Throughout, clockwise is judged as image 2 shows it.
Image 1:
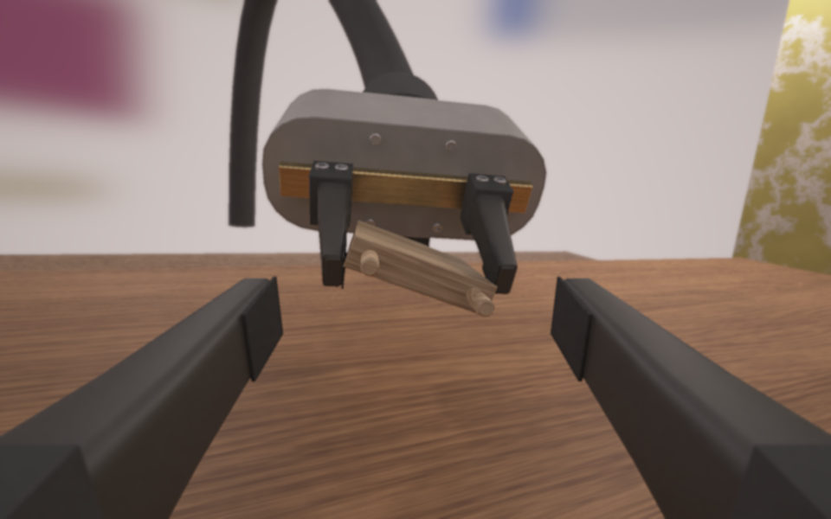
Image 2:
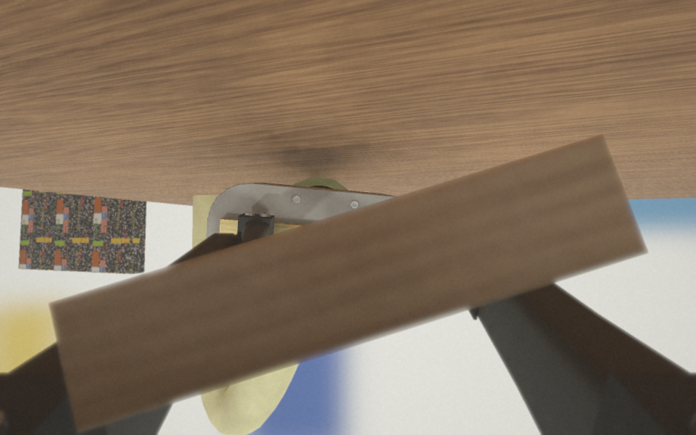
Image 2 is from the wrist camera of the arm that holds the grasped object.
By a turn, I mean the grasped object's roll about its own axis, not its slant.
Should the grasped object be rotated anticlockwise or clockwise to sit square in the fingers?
Clockwise
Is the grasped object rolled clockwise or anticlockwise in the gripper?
Anticlockwise
